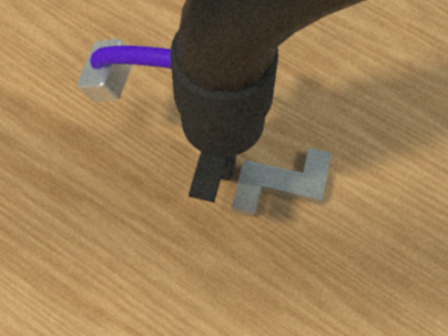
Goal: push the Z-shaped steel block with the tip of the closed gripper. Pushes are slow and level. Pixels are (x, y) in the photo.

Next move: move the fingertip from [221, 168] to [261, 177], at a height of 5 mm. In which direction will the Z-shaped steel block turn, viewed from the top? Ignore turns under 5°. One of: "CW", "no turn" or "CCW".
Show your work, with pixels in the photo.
In the photo, it goes mostly right.
The center of mass is at [282, 182].
The push's line passes through the center of mass.
Pushing right, through the center of mass, slides it with almost no turn.
Answer: no turn
